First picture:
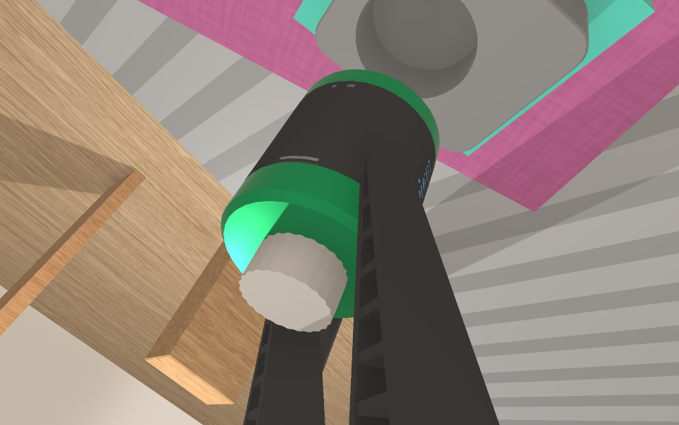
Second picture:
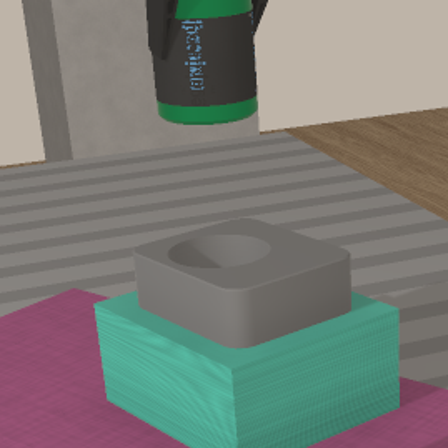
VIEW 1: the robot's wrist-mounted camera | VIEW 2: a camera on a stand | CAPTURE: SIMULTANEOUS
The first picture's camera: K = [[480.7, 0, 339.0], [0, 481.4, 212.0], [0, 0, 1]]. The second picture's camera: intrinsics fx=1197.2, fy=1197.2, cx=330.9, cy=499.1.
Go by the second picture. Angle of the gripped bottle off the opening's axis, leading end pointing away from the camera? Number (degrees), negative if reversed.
0

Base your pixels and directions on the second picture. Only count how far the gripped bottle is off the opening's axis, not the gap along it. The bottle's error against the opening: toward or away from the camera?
Away

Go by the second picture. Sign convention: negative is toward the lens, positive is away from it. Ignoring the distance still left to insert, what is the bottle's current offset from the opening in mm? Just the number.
1.4
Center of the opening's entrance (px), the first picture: (414, 44)
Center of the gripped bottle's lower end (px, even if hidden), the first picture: (368, 132)
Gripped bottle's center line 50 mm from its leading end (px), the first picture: (316, 237)
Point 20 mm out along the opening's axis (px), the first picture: (403, 66)
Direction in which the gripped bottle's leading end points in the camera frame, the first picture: [0.32, -0.69, 0.65]
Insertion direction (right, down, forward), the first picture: [0.32, -0.68, 0.65]
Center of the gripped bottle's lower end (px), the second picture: (208, 114)
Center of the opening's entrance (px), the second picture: (219, 250)
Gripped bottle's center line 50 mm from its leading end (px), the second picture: (199, 6)
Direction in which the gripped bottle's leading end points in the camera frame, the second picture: [0.03, 0.86, 0.50]
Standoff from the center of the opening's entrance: 6.97 cm
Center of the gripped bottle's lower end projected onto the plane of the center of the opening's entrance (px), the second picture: (219, 249)
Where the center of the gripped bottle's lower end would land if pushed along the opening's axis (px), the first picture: (413, 41)
